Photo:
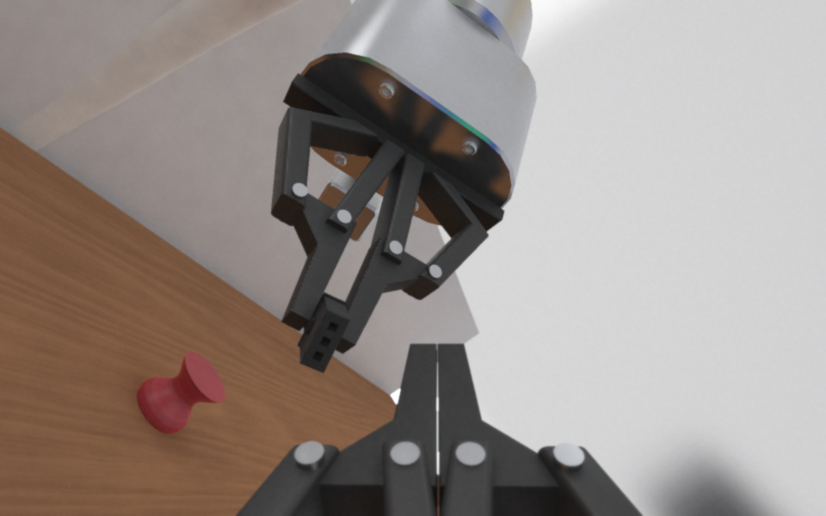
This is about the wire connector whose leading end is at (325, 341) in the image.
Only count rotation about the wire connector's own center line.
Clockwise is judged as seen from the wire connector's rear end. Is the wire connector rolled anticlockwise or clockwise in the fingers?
Clockwise
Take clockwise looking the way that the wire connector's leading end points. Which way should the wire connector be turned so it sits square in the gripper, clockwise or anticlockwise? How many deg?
Anticlockwise, 4°
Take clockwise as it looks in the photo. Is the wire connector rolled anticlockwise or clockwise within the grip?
Anticlockwise
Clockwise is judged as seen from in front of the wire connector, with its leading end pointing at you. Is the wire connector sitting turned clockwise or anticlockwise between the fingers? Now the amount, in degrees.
Anticlockwise, 4°
